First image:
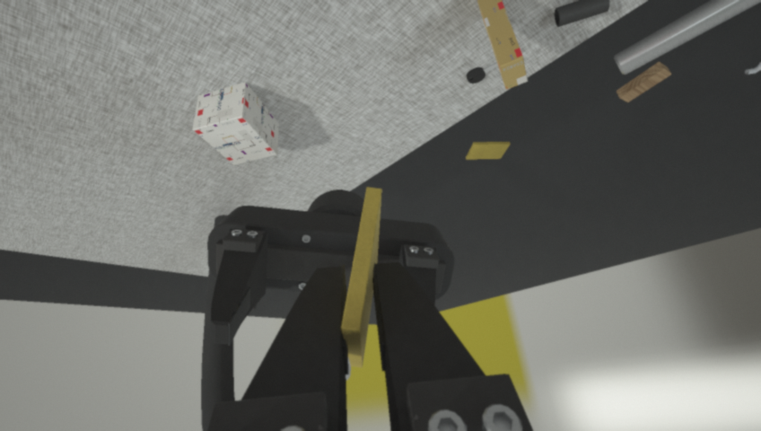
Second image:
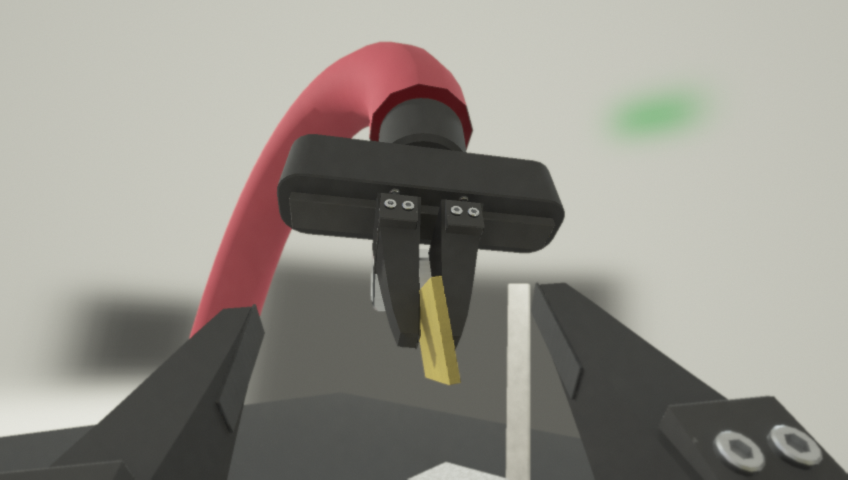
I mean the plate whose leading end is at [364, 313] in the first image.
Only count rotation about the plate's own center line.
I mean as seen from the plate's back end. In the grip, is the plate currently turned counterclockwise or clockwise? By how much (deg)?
13 deg clockwise
